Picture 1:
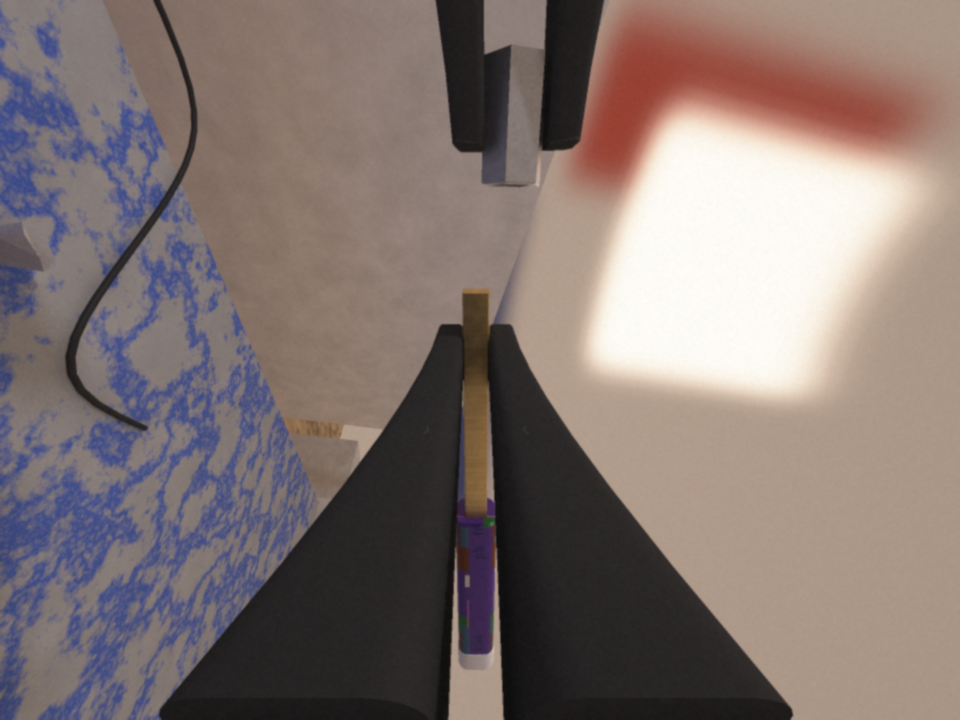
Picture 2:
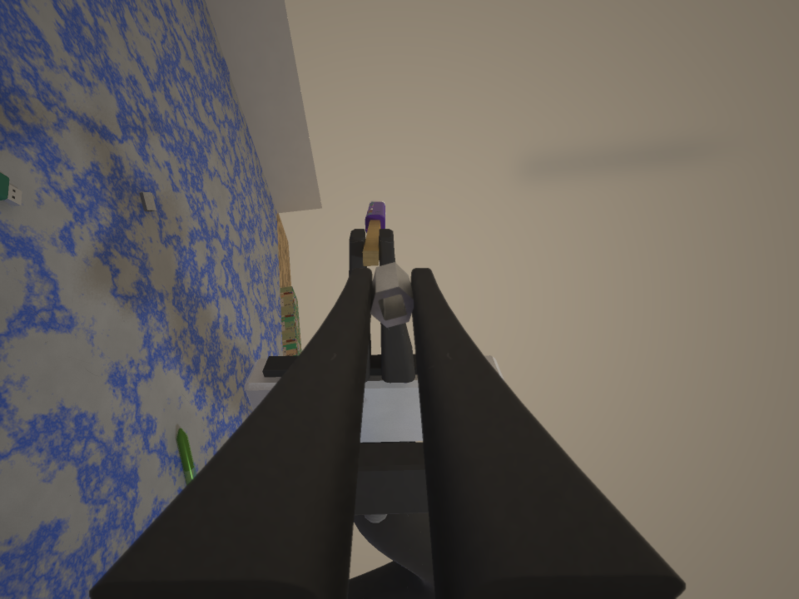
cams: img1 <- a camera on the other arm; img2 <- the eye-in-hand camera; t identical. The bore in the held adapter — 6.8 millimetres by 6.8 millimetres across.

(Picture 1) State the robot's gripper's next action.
Twist the held adapter 15° clockwise, as seen from its tail end. Move the held adapter 7 mm left. Then slide it straight on.
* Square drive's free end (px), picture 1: [475, 290]
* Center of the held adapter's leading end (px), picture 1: [510, 185]
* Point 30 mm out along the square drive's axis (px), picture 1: [475, 145]
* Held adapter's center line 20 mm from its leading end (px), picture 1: [516, 71]
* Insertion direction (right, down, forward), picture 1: [0.00, 0.93, 0.36]
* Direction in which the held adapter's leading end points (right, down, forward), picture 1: [-0.02, 0.94, 0.35]
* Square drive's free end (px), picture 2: [370, 258]
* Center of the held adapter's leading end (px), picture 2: [389, 279]
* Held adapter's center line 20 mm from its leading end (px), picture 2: [392, 304]
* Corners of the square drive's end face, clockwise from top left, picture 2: [362, 250], [378, 250], [378, 265], [363, 266]
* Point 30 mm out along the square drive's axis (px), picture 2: [366, 287]
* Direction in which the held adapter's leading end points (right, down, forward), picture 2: [-0.05, -0.42, 0.91]
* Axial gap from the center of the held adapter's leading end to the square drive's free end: 22 mm
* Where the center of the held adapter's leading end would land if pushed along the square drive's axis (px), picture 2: [389, 259]
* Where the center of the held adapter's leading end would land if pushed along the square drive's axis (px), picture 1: [507, 291]
